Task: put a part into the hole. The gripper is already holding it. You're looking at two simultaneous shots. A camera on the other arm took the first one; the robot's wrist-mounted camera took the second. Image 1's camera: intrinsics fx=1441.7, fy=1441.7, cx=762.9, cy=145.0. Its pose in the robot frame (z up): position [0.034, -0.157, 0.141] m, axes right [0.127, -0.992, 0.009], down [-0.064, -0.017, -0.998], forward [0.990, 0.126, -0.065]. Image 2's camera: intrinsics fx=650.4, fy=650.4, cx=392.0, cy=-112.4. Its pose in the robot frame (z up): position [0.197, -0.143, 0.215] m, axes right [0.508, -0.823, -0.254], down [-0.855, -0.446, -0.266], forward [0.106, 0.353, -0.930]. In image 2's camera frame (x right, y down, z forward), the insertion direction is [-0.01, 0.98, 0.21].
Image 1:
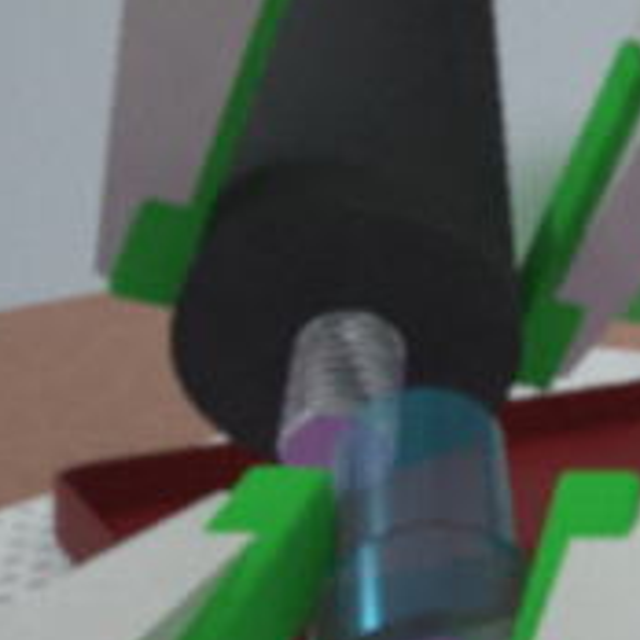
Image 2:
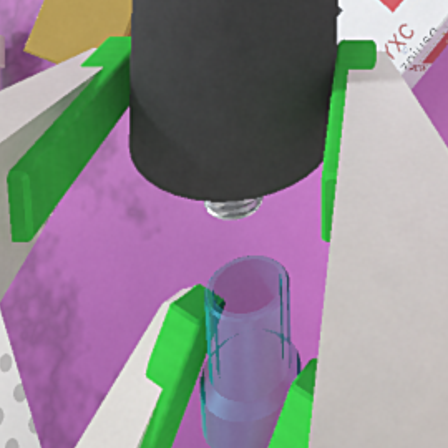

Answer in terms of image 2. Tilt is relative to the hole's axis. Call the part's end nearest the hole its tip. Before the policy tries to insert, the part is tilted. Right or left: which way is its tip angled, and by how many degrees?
Left, 3 degrees
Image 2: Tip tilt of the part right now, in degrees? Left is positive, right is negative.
+3°
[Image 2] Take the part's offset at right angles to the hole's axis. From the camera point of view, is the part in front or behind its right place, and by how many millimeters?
Behind, 9.7 mm
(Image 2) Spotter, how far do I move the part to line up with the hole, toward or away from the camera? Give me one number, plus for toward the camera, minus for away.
+9.7 mm
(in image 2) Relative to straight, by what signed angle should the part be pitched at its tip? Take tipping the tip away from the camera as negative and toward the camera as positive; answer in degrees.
+4°
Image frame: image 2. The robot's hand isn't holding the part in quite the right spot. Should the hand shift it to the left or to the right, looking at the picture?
It should shift it to the right.
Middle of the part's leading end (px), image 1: (337, 454)
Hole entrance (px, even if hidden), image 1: (418, 448)
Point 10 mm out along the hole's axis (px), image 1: (413, 368)
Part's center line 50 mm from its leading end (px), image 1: (377, 141)
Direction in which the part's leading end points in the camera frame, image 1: [0.15, 0.54, -0.83]
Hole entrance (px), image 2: (247, 284)
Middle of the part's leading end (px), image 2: (234, 199)
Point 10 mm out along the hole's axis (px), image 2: (245, 229)
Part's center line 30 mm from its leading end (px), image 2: (237, 37)
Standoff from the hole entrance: 8.2 mm
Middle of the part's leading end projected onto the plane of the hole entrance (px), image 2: (236, 241)
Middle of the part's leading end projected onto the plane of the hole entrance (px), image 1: (336, 523)
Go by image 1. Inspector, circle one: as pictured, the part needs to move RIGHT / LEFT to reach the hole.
Right
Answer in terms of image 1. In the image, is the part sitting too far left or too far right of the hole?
Left
